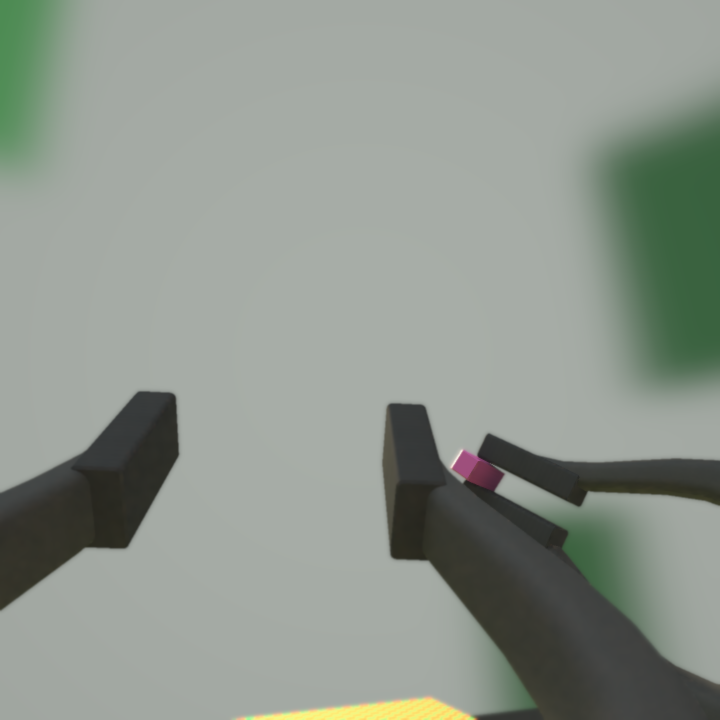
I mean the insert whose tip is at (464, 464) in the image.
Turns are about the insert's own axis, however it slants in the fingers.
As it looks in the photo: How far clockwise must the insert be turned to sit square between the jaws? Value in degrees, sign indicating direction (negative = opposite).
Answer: -6.7
